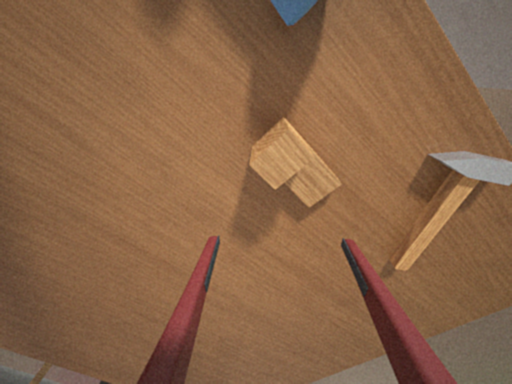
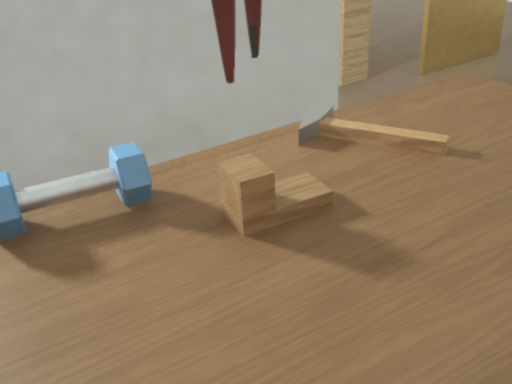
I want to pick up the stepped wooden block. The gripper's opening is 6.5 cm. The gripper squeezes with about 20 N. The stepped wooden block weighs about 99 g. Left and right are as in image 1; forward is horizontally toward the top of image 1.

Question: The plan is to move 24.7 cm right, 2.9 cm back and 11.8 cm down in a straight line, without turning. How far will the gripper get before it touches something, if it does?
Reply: All the way
